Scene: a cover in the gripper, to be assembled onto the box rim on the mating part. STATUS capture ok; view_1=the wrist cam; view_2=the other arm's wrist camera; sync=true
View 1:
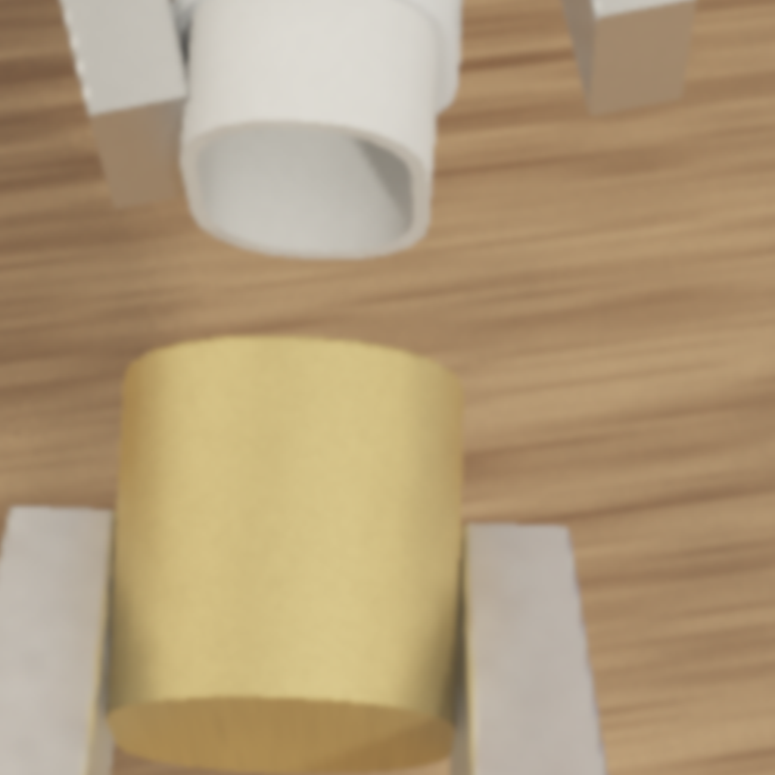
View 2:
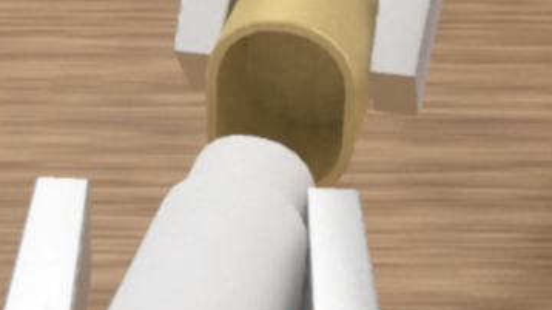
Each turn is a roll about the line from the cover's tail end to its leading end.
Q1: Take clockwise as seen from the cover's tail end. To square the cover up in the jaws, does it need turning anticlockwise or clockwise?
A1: clockwise
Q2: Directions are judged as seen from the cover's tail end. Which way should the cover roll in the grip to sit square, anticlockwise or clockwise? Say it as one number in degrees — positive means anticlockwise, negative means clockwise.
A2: -1.7
